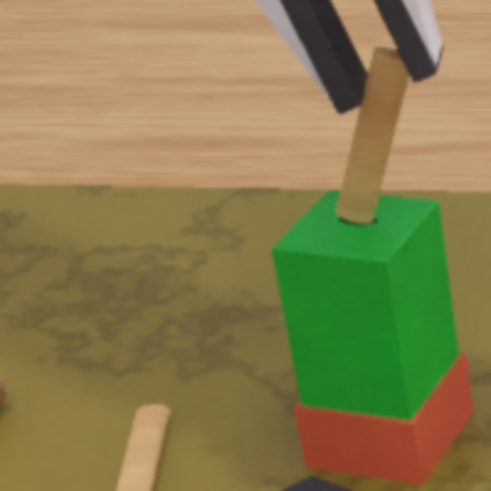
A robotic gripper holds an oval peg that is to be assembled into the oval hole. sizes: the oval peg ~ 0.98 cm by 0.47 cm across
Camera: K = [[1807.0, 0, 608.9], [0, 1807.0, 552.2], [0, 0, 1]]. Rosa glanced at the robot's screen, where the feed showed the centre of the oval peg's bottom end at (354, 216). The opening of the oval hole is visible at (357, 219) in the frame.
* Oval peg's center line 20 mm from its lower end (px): (370, 151)
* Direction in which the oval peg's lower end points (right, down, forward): [-0.29, 0.71, 0.64]
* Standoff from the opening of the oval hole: 2 mm
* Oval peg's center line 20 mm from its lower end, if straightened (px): (342, 145)
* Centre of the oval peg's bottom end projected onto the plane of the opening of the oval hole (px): (355, 223)
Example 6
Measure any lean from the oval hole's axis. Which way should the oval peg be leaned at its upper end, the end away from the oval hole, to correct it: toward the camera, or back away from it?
Back away from it
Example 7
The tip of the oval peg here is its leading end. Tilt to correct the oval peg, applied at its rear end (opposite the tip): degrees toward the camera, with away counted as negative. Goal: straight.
-9°
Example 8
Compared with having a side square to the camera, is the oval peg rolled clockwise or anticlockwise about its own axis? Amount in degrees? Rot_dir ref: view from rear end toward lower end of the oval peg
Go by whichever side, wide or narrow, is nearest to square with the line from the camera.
Hard to tell from this view: somewhere between 19 degrees clockwise and 11 degrees anticlockwise. I'd look again from closer, or from another side.
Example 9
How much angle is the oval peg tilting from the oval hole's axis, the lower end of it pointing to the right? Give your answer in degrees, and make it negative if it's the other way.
-19
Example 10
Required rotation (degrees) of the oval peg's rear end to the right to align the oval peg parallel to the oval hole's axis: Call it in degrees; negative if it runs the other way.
-19
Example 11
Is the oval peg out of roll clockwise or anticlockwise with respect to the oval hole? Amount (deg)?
Unclear from this view: probably between 4 degrees anticlockwise and 35 degrees anticlockwise. I'd look again from closer, or from another side.
